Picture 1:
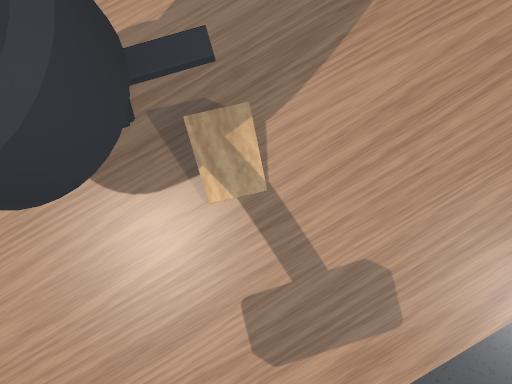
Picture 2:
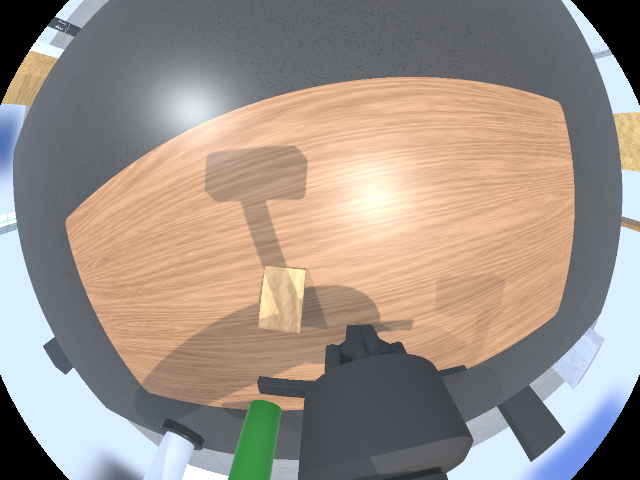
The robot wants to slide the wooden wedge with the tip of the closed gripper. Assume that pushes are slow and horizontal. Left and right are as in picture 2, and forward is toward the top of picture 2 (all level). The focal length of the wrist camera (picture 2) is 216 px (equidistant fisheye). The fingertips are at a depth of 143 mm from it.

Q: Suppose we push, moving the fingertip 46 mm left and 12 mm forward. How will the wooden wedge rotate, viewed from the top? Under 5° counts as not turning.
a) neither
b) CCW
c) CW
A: c
